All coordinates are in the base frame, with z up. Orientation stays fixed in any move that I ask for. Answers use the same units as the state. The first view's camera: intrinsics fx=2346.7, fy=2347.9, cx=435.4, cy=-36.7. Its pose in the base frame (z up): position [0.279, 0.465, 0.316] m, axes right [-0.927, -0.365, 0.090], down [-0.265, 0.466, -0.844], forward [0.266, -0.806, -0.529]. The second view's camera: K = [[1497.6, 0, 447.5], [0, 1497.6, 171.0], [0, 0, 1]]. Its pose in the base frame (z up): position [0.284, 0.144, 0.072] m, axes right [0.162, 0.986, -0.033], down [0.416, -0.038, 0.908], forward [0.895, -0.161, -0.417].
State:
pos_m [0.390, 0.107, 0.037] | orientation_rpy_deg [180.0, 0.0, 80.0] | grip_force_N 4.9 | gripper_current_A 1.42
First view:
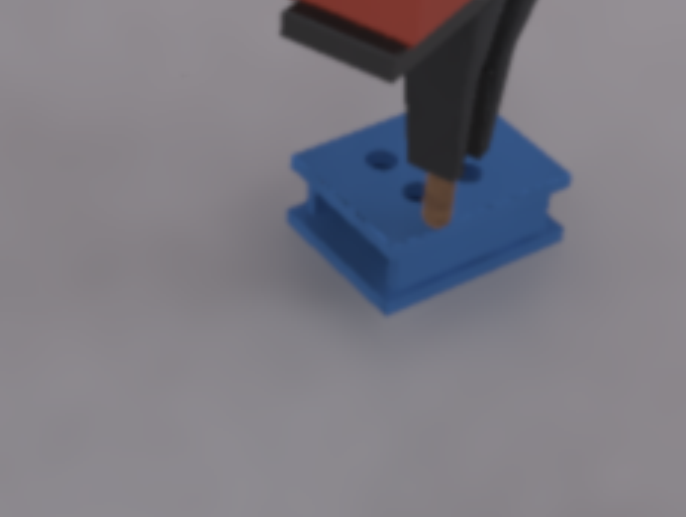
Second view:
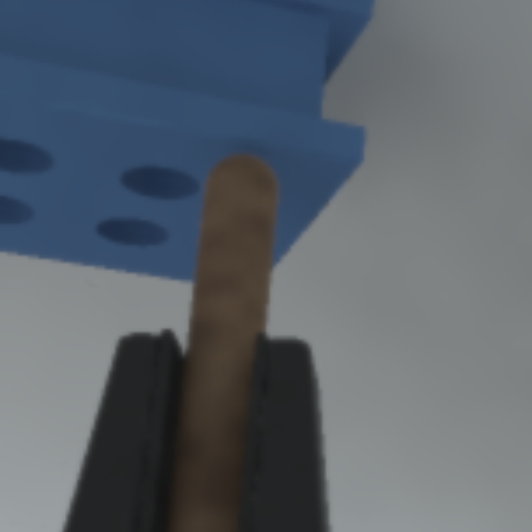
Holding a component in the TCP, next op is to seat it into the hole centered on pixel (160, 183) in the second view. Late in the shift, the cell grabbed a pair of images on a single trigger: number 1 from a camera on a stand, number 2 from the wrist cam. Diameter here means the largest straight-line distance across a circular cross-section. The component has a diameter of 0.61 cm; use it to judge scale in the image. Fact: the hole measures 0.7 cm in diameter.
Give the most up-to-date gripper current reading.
1.42 A
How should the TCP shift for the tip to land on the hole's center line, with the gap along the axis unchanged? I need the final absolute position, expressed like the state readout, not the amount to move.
[0.398, 0.097, 0.037]
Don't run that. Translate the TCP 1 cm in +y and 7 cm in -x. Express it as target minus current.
[-0.070, 0.010, 0.000]
